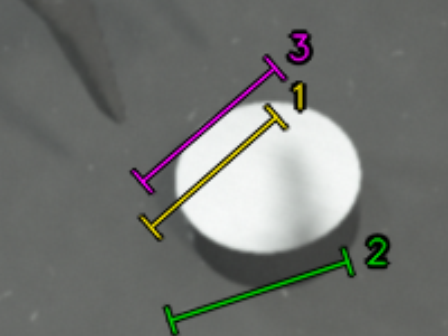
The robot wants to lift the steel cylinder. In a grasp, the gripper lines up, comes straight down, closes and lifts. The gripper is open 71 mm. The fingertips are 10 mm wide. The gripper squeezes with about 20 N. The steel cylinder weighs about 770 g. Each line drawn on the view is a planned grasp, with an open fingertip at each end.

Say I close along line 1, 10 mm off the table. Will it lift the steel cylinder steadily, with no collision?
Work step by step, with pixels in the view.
Open fingertips: (150, 227) and (276, 117)
Way in: clear.
The fingers overlap it by 17 mm from their tips.
They meet a corner or a slope.
That's too steep for friction to hold.
Answer: No
